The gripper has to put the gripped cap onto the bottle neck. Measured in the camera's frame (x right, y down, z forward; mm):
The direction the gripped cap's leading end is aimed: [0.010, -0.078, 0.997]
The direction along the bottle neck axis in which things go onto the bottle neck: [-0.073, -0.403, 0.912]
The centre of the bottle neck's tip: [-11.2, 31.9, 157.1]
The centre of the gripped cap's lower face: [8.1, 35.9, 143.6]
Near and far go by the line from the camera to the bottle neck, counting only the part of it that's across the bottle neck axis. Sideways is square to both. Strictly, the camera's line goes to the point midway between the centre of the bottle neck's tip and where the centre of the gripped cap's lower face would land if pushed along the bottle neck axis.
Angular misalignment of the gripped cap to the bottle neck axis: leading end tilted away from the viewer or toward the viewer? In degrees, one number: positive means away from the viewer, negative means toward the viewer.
20

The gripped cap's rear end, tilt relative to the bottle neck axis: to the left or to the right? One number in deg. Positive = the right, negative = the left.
-3

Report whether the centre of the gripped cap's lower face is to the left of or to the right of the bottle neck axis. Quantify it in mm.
Right, 18 mm
